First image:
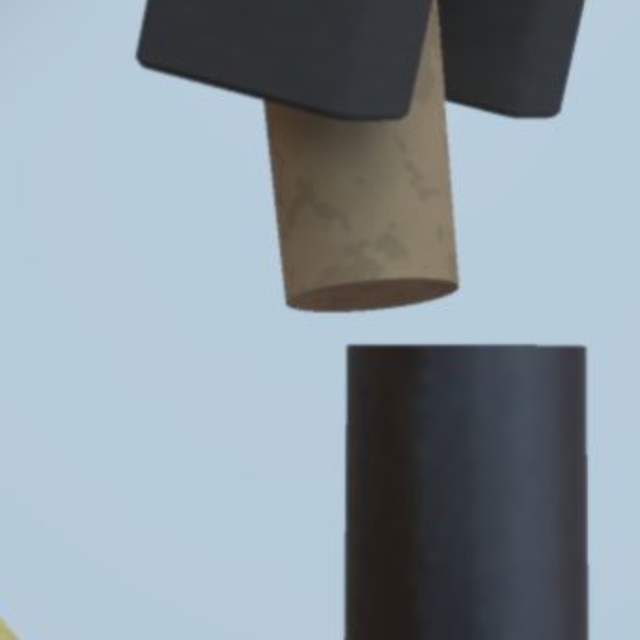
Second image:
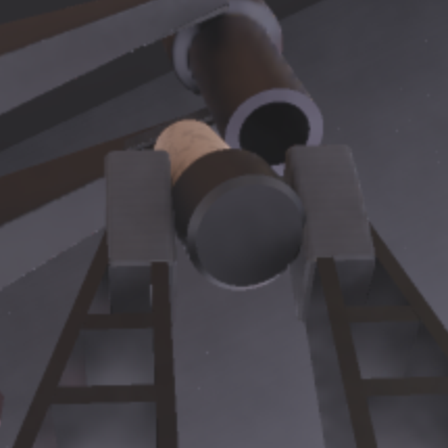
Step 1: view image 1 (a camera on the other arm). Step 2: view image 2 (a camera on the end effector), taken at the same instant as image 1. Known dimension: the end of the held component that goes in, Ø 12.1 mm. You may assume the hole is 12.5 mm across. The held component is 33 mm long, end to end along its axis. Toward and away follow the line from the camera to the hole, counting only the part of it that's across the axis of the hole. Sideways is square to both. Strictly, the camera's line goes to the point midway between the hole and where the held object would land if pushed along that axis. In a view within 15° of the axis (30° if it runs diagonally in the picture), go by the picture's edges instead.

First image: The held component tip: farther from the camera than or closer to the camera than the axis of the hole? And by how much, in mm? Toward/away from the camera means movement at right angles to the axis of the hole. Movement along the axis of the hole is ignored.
Closer, 14 mm
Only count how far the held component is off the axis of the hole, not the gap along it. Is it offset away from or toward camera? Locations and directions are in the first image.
Toward
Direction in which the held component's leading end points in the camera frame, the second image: [-0.20, -0.30, 0.93]
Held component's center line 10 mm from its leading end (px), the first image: [358, 145]
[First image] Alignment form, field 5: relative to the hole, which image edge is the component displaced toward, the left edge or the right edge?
Left edge
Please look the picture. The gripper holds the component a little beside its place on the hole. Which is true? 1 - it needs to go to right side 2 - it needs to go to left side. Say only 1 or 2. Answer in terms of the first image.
1
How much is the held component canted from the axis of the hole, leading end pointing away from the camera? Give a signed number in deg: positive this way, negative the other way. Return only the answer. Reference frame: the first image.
-8
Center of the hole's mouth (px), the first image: [466, 345]
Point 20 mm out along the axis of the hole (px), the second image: [309, 196]
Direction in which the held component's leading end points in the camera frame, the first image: [0.10, 0.96, -0.27]
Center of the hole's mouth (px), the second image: [274, 134]
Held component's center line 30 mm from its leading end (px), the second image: [242, 227]
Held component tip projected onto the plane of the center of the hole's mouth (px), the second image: [183, 143]
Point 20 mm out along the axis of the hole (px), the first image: [466, 68]
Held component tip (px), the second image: [186, 152]
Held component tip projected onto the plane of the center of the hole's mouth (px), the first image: [372, 342]
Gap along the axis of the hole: 3 mm
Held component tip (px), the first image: [372, 295]
